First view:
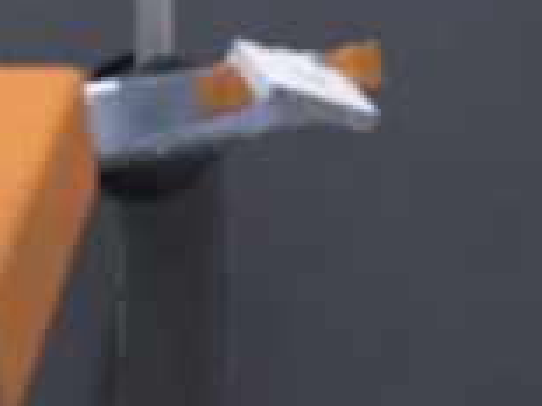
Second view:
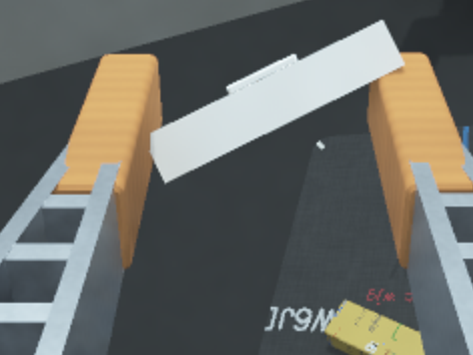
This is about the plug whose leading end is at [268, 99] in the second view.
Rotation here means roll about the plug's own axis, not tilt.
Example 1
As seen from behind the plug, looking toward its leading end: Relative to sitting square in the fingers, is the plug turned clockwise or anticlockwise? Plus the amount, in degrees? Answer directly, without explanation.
26° anticlockwise

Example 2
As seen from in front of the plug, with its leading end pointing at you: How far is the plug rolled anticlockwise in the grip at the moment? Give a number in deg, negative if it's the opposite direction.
-26

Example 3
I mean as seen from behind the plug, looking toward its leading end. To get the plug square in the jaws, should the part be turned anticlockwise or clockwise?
Clockwise

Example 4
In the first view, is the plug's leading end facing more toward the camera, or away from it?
Toward
